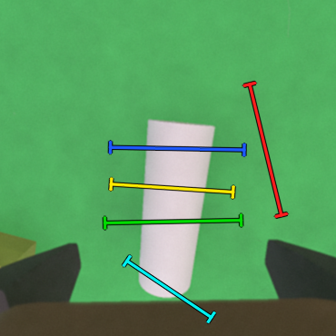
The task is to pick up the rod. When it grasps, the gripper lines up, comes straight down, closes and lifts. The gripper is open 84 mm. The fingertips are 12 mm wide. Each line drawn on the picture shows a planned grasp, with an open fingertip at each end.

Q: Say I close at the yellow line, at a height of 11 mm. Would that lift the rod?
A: Yes
